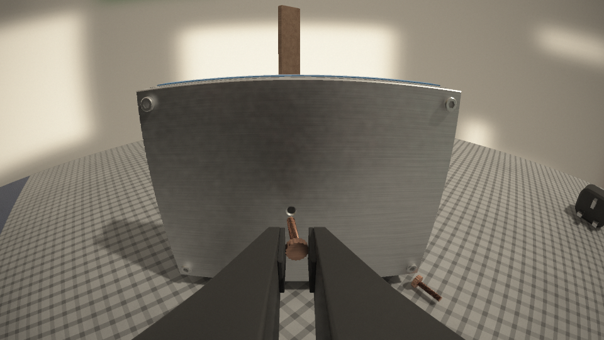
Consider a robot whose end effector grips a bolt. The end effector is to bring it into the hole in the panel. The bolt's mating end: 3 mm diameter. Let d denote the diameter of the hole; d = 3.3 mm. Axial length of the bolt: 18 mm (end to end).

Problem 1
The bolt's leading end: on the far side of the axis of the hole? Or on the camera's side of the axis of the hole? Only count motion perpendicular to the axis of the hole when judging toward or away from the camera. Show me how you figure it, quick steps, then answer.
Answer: Tip at (290, 220), hole at (291, 211)
Gap along the axis ≈ 8.0 mm
Pushed straight in, it lands at (291, 208)
Its miss has a component of 2.5 px towards the camera
Scale that way ≈ 2.16 px/mm
Offset = 2.5 / 2.16 = 1.2 mm
Answer: camera's side

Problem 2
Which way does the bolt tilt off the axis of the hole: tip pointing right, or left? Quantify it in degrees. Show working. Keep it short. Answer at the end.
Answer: Tip at (290, 220)
10 mm back along its center line: (294, 236)
If it were straight, that would be at (290, 237)
The difference has a component of 3.8 px right
At about 3.04 px/mm, that's 3.8 / 3.04 = 1.2 mm
Its rear end leans asin(1.2 / 10) = 7° that way, so its tip points left
Answer: 7° left

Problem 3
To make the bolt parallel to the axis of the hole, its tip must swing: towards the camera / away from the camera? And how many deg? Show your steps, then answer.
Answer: Tip at (290, 220)
10 mm back along its center line: (294, 236)
If it were straight, that would be at (290, 237)
The difference has a component of 0.9 px towards the camera
At about 2.37 px/mm, that's 0.9 / 2.37 = 0.4 mm
Its rear end leans asin(0.4 / 10) = 2° that way, so its tip points away from the camera
Answer: 2° towards
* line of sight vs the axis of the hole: 32°
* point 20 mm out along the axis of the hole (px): (290, 243)
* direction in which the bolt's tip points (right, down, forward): [-0.13, -0.36, 0.92]
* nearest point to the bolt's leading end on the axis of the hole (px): (290, 222)
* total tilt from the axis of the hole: 7°
